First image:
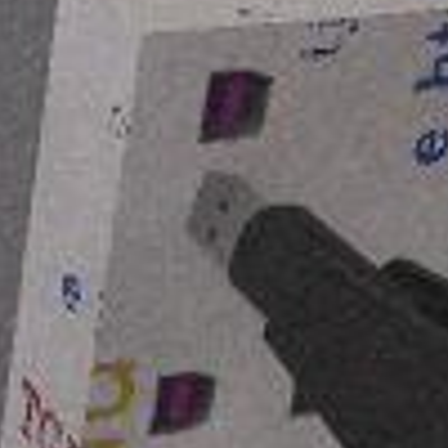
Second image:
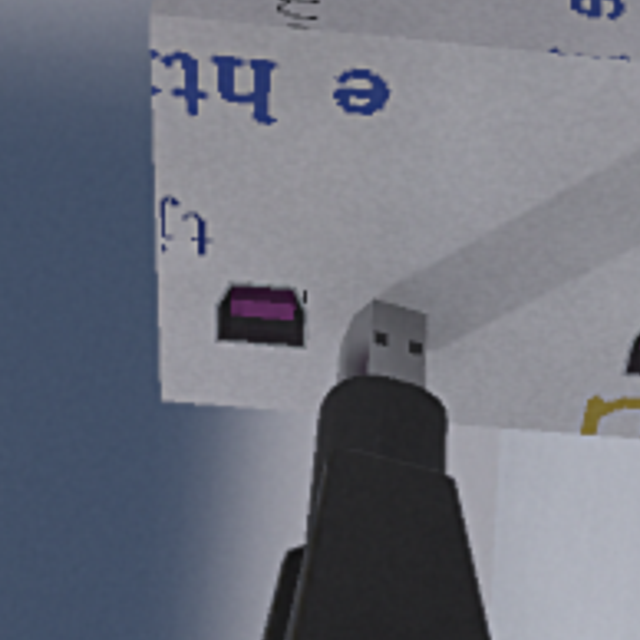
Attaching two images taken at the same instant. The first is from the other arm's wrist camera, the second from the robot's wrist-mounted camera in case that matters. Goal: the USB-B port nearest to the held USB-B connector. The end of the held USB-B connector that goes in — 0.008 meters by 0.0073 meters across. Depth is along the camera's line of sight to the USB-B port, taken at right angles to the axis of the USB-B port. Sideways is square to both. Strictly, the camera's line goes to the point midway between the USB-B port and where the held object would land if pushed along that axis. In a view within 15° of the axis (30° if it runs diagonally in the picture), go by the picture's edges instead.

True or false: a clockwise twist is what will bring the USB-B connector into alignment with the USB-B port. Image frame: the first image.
False
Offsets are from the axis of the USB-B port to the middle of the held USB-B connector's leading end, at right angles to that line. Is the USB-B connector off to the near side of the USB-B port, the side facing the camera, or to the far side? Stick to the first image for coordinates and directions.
far
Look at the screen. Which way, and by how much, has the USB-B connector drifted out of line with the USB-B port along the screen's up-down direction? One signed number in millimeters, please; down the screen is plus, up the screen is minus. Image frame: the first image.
+9.7 mm
